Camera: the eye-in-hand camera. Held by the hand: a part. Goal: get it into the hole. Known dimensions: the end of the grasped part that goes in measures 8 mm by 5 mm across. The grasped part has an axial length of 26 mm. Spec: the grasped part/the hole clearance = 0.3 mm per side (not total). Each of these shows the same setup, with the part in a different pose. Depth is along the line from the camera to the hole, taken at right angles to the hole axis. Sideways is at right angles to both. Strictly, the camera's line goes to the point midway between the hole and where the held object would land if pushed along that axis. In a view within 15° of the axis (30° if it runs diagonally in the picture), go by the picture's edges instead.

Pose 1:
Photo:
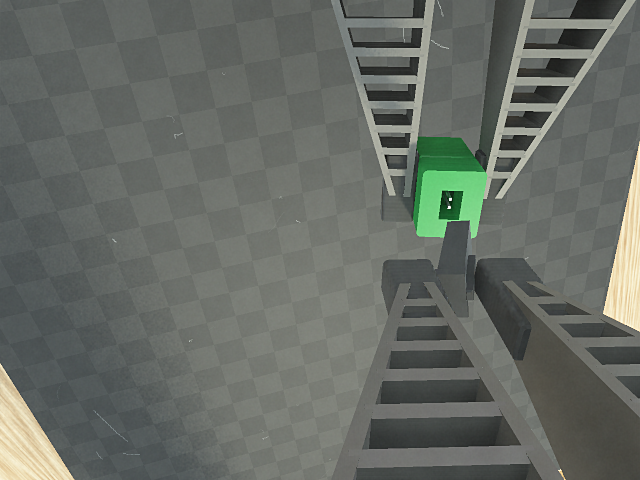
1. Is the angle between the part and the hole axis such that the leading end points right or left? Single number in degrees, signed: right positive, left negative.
13
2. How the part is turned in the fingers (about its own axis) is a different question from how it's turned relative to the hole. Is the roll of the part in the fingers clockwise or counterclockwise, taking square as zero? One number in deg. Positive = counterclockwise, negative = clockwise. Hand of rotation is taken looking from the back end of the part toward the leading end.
12
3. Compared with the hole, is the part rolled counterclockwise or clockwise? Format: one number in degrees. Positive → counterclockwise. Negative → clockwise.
12
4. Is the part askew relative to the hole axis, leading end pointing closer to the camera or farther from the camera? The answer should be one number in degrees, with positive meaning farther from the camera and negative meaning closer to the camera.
7
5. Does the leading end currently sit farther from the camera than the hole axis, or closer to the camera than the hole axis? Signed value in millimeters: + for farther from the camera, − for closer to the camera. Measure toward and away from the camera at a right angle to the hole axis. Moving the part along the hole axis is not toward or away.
-2
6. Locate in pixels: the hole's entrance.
[450, 205]

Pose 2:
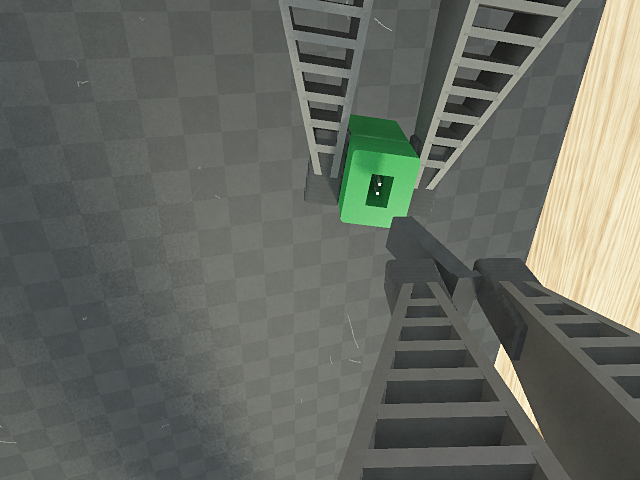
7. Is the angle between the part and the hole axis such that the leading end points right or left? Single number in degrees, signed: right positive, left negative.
-17
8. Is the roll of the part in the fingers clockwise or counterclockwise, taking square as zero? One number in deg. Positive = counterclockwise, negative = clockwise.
-9
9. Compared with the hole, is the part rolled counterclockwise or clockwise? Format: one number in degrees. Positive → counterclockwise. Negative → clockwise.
0
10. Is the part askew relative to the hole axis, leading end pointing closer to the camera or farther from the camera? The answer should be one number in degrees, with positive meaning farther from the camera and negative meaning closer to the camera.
-9
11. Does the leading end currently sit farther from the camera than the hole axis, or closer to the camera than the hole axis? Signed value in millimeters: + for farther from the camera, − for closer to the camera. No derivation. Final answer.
5
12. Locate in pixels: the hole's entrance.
[379, 191]

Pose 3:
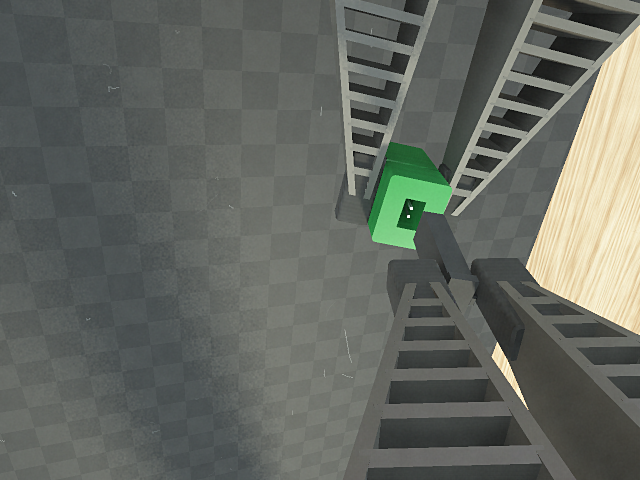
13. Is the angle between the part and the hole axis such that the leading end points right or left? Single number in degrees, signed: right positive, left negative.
3
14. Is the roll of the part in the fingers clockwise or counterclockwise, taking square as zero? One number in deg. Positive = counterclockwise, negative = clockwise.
-11
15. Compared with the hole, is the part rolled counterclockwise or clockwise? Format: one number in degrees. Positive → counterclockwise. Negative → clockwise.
2
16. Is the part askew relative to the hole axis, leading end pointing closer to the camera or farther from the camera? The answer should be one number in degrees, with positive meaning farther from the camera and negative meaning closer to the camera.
-4
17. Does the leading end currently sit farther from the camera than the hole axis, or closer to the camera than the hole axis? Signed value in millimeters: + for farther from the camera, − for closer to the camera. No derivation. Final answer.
-3
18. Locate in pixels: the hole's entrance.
[411, 214]

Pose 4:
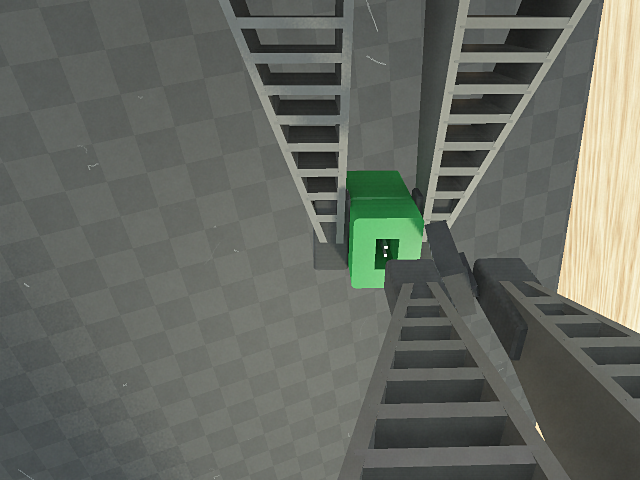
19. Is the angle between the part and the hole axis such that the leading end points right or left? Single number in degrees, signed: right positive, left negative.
5
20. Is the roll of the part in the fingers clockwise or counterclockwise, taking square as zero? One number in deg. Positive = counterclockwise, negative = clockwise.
18
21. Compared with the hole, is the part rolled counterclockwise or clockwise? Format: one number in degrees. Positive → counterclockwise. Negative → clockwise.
18
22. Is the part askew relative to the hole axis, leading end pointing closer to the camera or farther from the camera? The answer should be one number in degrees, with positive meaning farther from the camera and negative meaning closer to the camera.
5
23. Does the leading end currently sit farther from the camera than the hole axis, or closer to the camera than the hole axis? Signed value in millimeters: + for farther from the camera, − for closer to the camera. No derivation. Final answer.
-1
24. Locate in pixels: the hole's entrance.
[386, 254]
